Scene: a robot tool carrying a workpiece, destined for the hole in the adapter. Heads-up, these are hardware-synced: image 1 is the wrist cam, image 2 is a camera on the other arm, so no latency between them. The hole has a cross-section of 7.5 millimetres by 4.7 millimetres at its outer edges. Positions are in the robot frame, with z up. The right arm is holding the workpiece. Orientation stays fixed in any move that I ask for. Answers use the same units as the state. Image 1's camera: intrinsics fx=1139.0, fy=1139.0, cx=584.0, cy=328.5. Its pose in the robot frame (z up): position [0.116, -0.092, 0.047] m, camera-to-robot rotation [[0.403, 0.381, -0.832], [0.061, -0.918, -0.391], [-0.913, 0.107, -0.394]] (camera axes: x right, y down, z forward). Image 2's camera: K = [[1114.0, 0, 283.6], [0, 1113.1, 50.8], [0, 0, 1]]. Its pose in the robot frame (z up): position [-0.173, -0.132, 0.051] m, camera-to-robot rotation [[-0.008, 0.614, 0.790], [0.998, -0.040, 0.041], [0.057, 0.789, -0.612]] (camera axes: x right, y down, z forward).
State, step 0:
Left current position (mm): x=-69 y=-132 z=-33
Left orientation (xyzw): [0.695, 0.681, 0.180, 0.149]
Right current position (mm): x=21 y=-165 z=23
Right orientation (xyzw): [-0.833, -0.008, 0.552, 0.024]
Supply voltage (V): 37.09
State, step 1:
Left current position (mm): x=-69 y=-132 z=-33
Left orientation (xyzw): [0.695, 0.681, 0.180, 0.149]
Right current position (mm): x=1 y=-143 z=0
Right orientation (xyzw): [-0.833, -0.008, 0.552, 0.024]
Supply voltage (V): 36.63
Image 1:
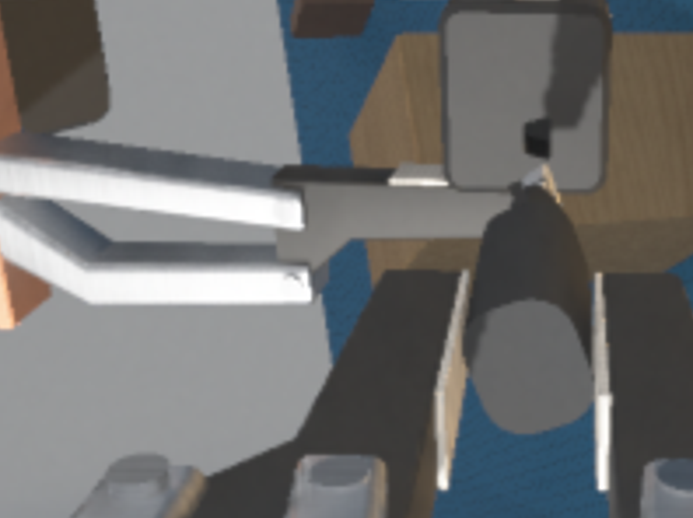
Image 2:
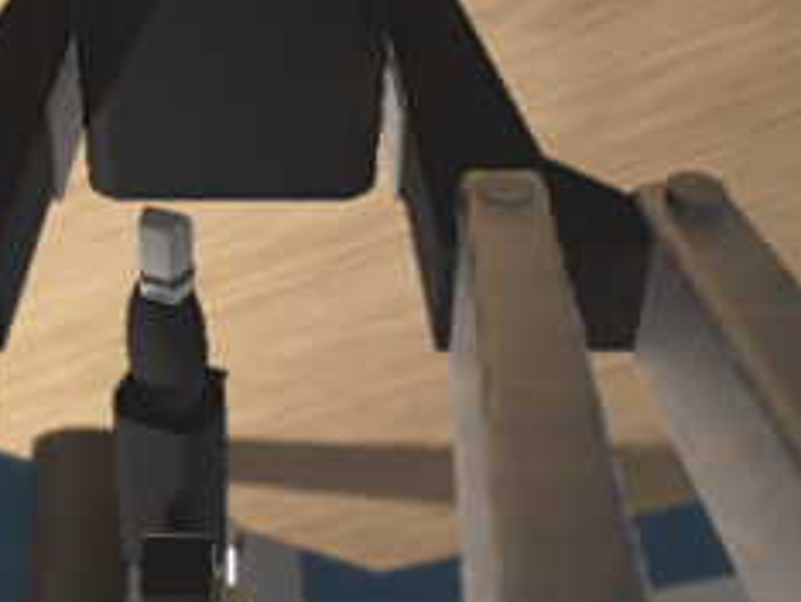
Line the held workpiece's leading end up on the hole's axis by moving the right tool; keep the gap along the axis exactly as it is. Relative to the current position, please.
x=0 y=4 z=1

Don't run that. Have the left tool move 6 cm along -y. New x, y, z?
x=-69 y=-192 z=-33
